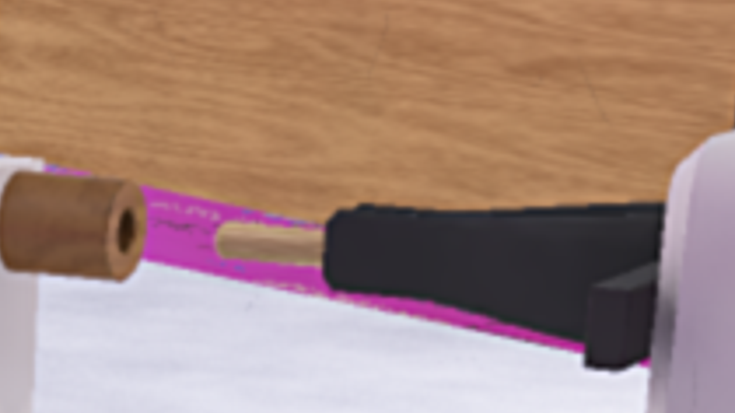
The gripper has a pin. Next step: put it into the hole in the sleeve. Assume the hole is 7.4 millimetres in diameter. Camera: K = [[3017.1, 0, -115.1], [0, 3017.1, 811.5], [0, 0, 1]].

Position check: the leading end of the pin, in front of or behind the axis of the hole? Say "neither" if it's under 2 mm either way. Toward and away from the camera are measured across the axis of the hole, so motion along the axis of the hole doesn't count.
neither
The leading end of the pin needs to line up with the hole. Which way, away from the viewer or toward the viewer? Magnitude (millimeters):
0 mm
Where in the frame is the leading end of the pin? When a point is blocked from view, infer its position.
(220, 239)
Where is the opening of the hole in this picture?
(127, 231)
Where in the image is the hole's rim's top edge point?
(129, 209)
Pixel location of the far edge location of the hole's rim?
(136, 231)
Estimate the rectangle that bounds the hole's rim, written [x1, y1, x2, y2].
[118, 209, 136, 253]
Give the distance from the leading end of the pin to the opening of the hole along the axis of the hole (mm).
17
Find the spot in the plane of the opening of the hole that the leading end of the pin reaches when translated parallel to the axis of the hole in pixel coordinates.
(127, 230)
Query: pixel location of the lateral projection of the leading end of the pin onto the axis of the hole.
(220, 239)
